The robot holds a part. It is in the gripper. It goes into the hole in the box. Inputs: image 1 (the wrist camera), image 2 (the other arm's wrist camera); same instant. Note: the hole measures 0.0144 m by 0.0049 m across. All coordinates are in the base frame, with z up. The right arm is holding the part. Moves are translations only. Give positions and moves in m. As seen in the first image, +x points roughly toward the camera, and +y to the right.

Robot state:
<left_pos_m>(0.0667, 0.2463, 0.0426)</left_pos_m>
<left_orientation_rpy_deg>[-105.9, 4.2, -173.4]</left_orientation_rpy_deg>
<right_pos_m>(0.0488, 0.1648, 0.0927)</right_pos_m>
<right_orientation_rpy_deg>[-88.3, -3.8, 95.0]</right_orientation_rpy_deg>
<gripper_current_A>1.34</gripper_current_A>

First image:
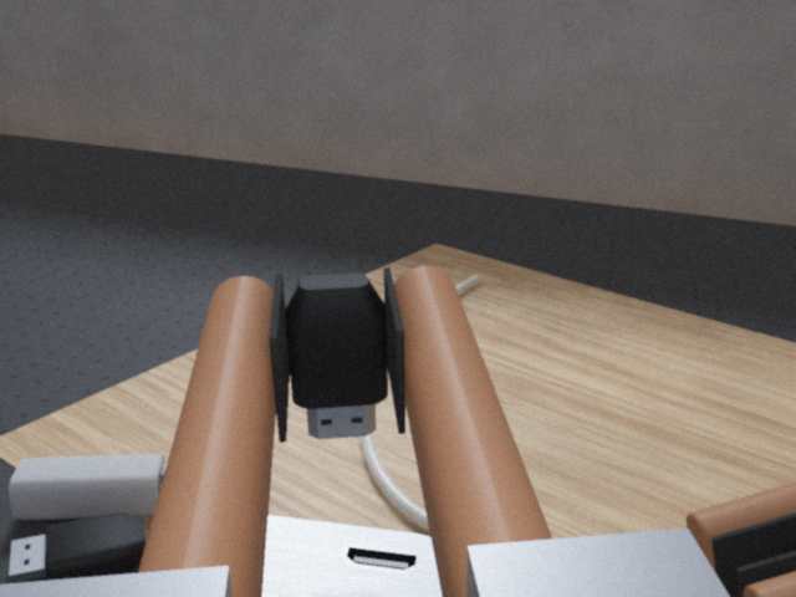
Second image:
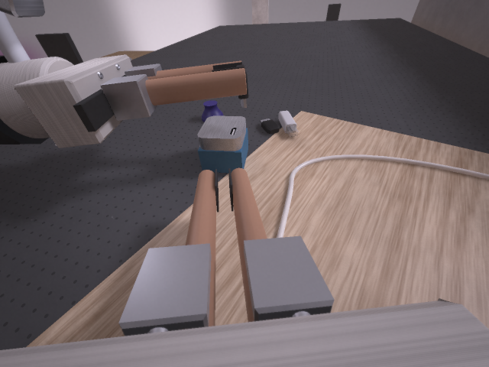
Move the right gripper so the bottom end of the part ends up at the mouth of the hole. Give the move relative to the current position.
(0.0120, 0.0089, -0.0225)
